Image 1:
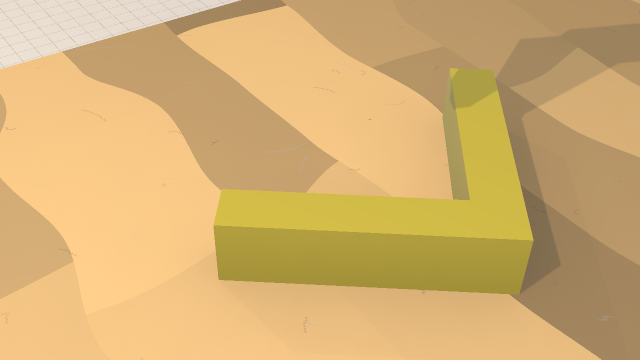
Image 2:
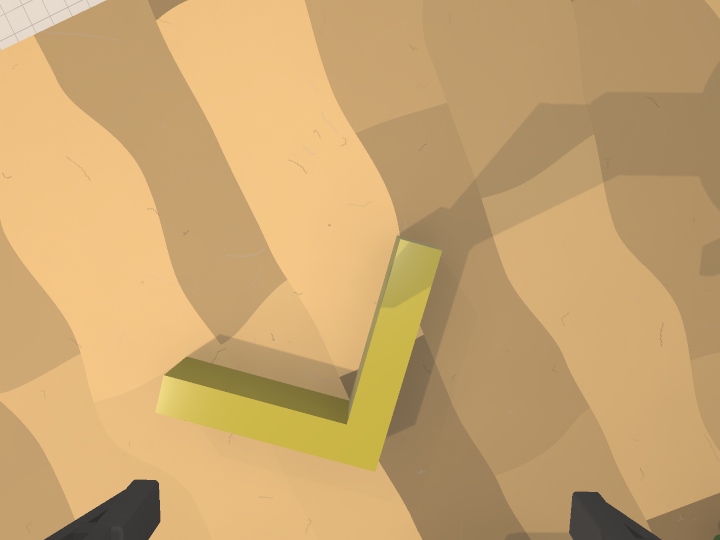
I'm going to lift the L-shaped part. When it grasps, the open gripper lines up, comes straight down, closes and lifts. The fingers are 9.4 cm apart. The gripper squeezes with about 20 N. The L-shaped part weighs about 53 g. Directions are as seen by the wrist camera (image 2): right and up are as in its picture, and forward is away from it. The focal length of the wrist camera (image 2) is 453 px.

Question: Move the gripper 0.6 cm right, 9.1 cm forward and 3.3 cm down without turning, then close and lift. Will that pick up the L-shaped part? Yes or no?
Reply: No

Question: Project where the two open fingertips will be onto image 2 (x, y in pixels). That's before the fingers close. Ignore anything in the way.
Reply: (266, 469) and (484, 475)

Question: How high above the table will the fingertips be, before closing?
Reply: 0.7 cm

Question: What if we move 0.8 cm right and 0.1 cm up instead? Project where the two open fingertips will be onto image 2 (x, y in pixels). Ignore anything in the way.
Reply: (196, 497) and (606, 508)

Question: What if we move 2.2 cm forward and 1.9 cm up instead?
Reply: (194, 393) and (532, 401)

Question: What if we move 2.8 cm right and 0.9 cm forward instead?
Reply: (287, 483) and (666, 493)

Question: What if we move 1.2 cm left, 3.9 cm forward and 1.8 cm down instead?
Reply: (178, 493) and (475, 501)

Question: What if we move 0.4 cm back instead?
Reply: (152, 510) and (578, 522)

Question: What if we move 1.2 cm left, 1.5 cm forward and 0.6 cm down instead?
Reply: (140, 493) and (497, 503)
